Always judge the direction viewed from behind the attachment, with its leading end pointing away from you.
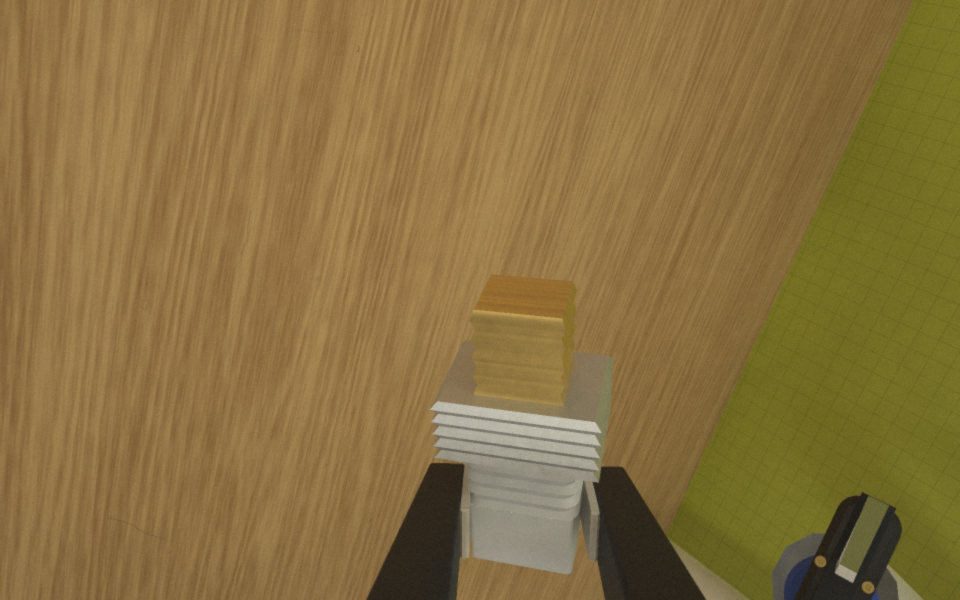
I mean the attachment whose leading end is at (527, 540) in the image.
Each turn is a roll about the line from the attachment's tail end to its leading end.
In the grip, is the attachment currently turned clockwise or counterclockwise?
Clockwise
